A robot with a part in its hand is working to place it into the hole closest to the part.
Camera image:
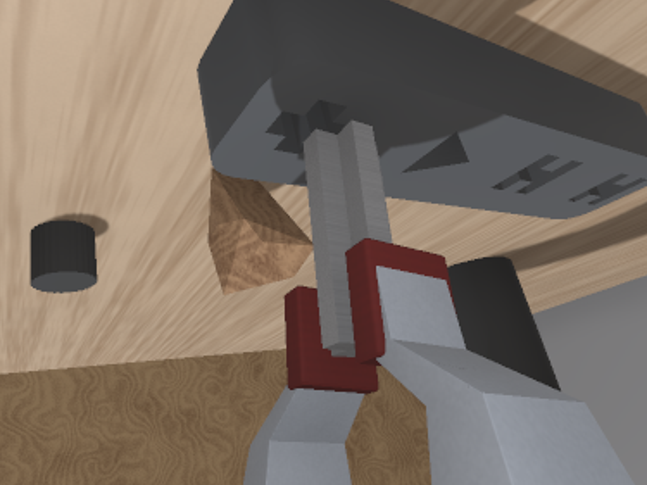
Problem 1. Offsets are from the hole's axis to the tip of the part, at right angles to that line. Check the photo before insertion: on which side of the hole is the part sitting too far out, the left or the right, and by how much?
The right, 6.1 mm
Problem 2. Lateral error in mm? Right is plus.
6.1 mm
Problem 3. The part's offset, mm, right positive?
6.1 mm
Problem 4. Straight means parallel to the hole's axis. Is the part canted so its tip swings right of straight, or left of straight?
Right
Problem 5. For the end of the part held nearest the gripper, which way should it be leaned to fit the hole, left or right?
right
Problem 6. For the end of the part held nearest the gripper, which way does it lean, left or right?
left
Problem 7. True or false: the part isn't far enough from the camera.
False
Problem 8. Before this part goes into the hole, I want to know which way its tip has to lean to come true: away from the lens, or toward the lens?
Toward the lens
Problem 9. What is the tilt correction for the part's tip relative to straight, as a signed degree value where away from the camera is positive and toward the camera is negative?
-3.7°
